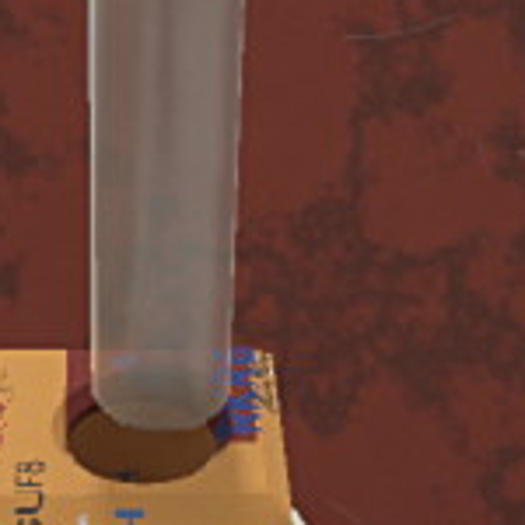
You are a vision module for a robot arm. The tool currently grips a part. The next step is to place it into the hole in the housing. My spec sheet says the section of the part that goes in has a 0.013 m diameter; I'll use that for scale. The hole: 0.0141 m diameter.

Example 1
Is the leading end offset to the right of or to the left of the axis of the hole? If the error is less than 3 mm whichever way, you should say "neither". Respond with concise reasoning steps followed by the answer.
Leading end at [160, 394], hole at [141, 426]
Gap along the axis ≈ 0.6 mm
Pushed straight in, it lands at [160, 399]
Its miss has a component of 18.2 px to the right
Scale that way ≈ 10.67 px/mm
Offset = 18.2 / 10.67 = 1.7 mm
Answer: neither
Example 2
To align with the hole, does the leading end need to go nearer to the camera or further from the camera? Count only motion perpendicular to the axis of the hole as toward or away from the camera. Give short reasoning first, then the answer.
Leading end at [160, 394], hole at [141, 426]
Gap along the axis ≈ 0.6 mm
Pushed straight in, it lands at [160, 399]
Its miss has a component of 27.1 px further from the camera
Scale that way ≈ 6.47 px/mm
Offset = 27.1 / 6.47 = 4.2 mm
Answer: nearer
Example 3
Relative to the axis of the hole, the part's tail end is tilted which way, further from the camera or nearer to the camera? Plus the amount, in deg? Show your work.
If it were straight, the part would be seen about 53° from end-on
It's seen about 52° from end-on
Its tail end leans 53 - 52 = 1° nearer to the camera, so its leading end points further from the camera
Answer: 1° nearer
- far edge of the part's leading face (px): [160, 357]
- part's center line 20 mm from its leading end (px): [163, 216]
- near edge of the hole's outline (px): [141, 474]
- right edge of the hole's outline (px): [217, 427]
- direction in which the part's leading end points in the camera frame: [0.01, 0.85, 0.52]
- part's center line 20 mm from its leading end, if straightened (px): [163, 213]
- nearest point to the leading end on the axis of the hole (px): [141, 421]
